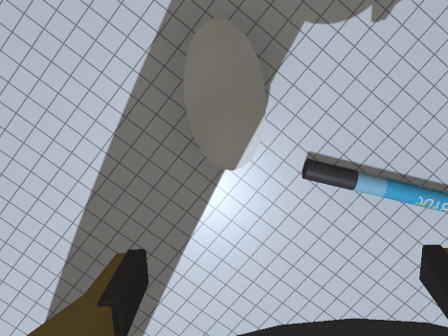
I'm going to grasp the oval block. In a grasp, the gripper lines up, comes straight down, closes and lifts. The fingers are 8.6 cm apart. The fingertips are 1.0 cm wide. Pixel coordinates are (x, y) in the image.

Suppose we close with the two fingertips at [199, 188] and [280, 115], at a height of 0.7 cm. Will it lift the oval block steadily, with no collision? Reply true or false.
false
